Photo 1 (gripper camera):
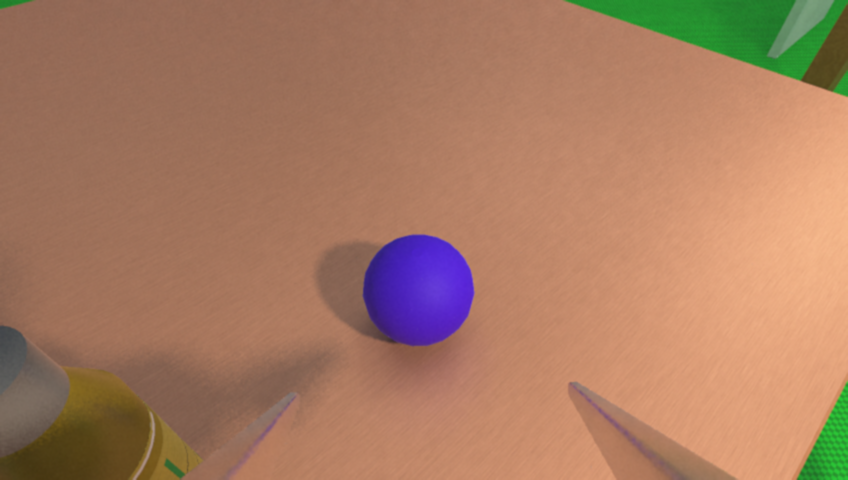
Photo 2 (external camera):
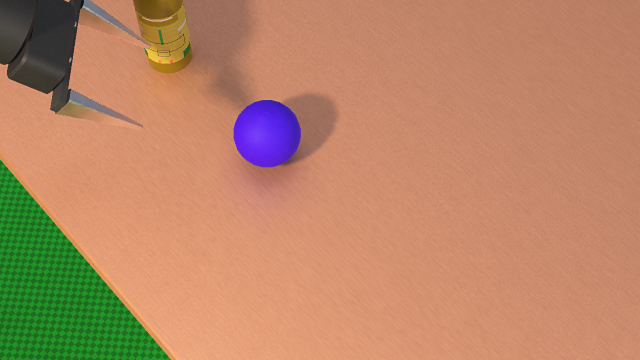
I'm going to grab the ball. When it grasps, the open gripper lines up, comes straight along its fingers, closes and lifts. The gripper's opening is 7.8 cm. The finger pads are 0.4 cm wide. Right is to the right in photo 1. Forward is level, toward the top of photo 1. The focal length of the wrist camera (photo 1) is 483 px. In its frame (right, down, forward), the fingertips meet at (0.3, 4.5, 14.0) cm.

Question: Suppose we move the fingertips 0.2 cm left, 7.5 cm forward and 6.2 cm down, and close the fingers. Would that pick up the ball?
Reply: No.

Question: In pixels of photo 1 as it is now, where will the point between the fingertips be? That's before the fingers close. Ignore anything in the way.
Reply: (427, 305)

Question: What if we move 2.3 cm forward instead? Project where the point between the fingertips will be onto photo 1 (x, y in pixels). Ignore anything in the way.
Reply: (433, 324)
